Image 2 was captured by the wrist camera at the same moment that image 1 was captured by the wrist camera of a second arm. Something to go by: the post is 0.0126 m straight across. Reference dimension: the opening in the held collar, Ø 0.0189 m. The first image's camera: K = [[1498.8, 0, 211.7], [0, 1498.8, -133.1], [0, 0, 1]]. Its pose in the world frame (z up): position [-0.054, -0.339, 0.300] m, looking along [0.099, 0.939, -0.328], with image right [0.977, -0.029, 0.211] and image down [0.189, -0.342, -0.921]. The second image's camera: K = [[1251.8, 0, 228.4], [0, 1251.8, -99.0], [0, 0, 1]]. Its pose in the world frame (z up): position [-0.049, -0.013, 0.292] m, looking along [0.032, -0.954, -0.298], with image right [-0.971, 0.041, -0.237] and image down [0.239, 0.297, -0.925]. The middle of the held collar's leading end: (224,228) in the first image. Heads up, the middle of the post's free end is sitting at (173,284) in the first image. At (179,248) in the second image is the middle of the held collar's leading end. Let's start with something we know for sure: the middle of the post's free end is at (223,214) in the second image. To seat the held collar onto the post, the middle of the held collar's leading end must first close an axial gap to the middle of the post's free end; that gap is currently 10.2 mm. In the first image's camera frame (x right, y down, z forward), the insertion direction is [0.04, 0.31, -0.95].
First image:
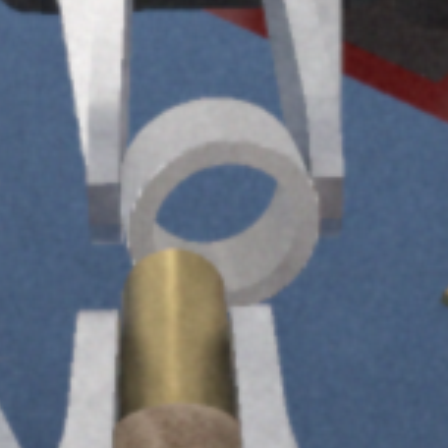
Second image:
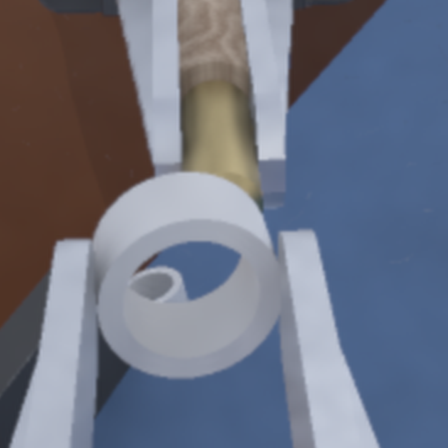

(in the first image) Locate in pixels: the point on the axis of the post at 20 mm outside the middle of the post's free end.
(172,200)
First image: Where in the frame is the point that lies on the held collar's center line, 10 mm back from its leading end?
(212,190)
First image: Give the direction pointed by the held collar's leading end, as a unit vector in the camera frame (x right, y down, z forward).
[0.16, 0.30, -0.94]
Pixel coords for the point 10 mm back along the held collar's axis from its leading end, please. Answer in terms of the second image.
(189,290)
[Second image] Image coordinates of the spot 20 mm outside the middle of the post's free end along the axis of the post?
(230,296)
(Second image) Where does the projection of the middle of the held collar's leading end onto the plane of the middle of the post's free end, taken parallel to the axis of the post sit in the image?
(178,208)
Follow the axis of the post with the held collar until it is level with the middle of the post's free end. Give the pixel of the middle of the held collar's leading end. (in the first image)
(228,273)
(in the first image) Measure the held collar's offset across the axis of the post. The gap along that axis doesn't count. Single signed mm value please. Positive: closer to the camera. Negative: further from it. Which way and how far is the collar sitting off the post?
1
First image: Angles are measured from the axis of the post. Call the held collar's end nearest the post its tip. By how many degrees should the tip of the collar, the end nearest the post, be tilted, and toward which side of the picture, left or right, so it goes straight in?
7° to the left
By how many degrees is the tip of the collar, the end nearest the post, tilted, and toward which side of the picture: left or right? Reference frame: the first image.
7° to the right
